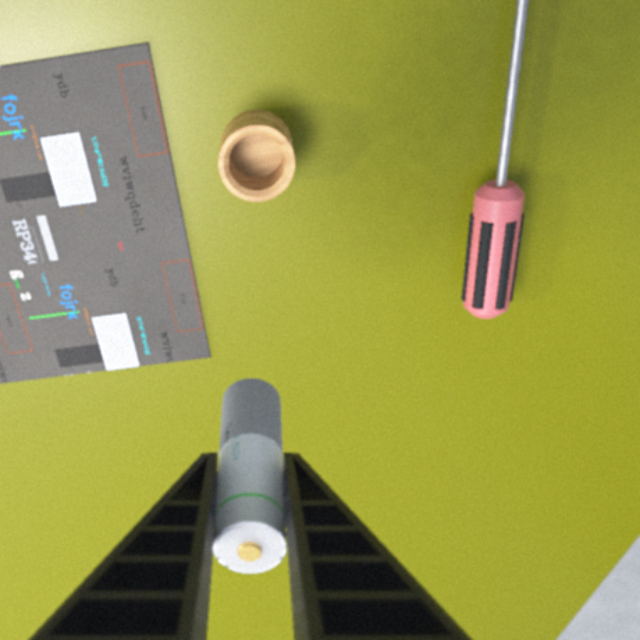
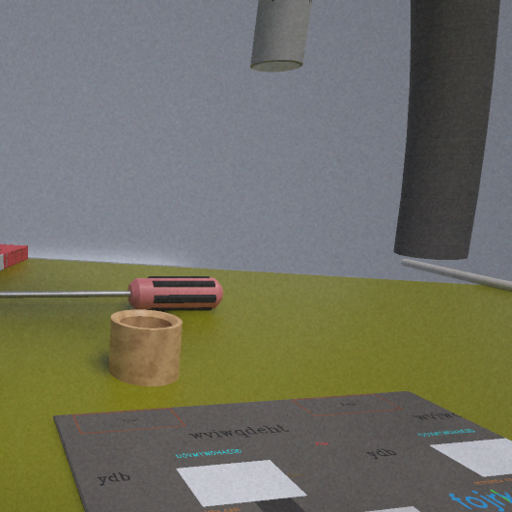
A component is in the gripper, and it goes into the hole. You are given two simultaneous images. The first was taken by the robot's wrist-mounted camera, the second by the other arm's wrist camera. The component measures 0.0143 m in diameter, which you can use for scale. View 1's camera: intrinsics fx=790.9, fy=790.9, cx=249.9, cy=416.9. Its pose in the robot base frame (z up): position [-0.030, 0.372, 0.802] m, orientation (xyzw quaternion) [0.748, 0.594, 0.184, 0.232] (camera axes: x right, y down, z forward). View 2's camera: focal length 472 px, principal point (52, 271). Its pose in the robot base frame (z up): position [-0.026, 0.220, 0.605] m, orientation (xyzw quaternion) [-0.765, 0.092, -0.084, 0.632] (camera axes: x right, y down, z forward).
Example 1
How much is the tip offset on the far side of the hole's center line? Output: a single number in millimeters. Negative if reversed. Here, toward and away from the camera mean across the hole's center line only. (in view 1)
34.5
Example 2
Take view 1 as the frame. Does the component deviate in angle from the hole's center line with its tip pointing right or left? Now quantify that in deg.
right, 1°
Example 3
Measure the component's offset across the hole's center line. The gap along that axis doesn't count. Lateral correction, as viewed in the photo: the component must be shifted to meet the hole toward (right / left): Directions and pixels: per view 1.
Right
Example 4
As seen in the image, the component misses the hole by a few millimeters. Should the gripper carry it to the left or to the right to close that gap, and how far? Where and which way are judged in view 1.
To the right, 2.1 mm
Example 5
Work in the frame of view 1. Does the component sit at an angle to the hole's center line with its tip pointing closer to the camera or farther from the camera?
closer
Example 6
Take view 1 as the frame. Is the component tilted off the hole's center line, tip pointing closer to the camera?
yes
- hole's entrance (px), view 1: (256, 164)
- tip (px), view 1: (251, 401)
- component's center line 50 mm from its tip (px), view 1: (249, 549)
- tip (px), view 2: (275, 67)
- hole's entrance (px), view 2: (146, 318)
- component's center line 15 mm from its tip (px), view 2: (283, 12)
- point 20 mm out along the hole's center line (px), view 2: (149, 259)
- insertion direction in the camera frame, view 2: [-0.01, 0.98, 0.19]
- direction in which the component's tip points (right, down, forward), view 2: [-0.05, 0.98, 0.19]
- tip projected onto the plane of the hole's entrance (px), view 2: (251, 320)
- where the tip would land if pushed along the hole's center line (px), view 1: (251, 270)
